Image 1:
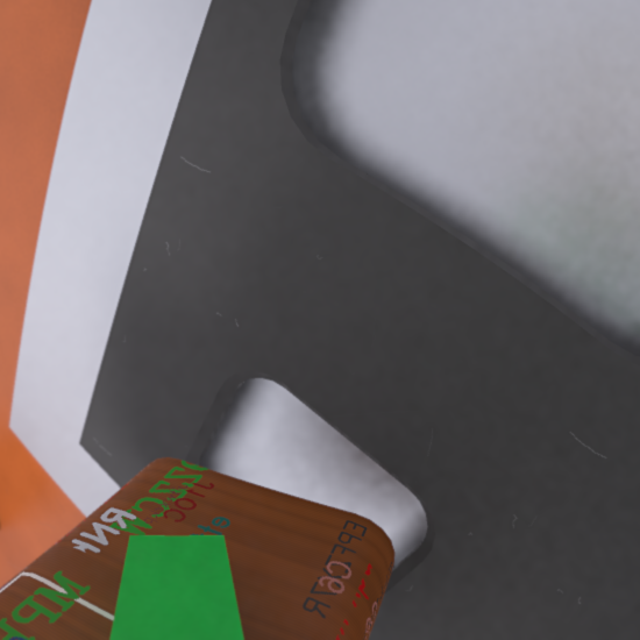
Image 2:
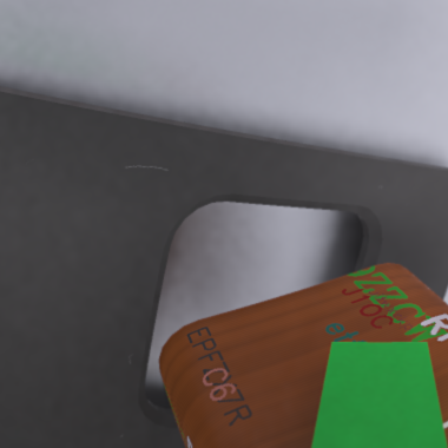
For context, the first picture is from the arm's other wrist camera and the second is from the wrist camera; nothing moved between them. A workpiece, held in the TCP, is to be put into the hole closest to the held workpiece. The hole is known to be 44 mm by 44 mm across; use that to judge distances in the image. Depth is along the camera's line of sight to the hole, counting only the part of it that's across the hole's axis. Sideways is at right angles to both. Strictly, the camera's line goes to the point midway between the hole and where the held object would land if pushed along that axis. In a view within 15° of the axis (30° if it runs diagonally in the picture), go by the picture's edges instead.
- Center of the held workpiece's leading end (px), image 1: (252, 584)
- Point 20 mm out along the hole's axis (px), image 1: (220, 577)
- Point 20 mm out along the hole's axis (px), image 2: (334, 379)
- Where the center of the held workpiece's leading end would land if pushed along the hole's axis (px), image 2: (244, 333)
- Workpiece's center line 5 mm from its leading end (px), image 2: (316, 411)
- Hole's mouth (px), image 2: (268, 319)
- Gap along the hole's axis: 18.5 mm

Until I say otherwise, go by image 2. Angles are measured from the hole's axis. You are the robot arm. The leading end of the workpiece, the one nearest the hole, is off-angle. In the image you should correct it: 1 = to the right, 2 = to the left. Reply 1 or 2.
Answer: 2

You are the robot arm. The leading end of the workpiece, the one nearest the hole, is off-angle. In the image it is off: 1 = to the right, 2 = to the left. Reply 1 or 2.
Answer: 1
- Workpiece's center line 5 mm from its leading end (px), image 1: (239, 604)
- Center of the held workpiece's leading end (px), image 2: (302, 391)

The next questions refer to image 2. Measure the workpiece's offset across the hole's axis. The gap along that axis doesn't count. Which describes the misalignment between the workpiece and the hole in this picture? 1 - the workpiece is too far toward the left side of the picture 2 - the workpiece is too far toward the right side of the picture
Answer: 1

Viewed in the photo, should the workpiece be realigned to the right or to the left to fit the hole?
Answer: Right
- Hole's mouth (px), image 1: (285, 516)
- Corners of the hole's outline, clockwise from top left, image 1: (243, 362), (443, 527), (316, 635), (172, 502)
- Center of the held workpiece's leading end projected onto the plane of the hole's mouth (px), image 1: (310, 525)

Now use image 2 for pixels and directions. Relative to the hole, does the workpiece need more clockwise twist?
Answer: Yes.

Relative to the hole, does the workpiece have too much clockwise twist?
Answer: No.

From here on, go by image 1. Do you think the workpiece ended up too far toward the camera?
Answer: Yes

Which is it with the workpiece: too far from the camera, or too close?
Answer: Too close to the camera, 3.0 mm.
